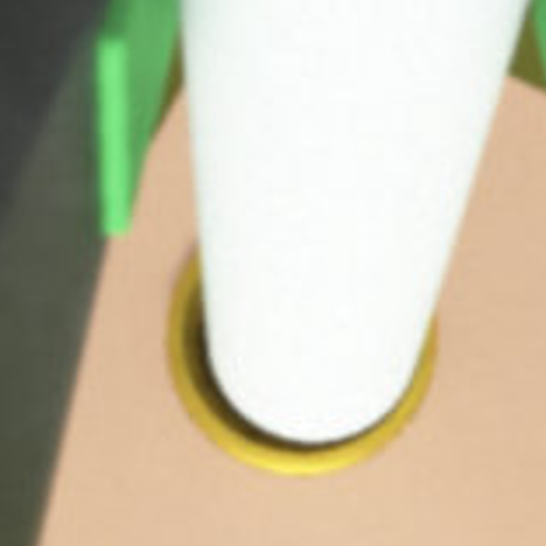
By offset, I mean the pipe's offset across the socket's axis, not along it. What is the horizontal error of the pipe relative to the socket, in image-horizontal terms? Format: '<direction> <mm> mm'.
right 1.1 mm
